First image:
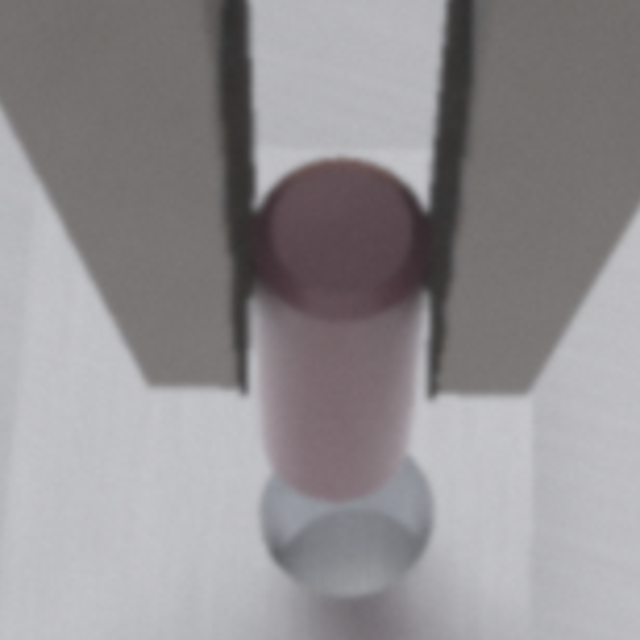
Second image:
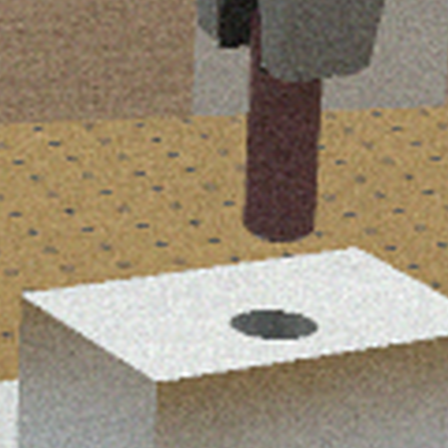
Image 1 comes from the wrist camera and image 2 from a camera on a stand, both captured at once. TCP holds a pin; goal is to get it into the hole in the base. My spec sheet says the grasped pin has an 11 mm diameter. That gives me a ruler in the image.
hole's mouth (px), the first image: (346, 512)
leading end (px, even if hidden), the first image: (335, 436)
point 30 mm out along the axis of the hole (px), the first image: (329, 354)
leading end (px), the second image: (278, 232)
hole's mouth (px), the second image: (273, 324)
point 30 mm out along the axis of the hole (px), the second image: (283, 139)
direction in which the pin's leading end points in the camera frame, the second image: [-0.13, 0.89, 0.43]
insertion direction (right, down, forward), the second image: [-0.12, 0.92, 0.37]
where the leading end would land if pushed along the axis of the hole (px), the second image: (274, 324)
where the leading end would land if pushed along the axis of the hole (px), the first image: (343, 510)
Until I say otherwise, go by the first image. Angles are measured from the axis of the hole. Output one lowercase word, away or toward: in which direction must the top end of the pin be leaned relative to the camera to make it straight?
away
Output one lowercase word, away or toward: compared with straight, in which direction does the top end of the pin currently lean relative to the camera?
toward
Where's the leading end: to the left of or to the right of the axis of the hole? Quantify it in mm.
left, 0.2 mm
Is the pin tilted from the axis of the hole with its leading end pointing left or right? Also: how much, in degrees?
left, 3°
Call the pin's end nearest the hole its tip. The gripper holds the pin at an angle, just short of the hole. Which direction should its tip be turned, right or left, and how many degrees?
Right, 3 degrees
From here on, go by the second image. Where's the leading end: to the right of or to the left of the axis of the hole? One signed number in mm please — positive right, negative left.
0.0
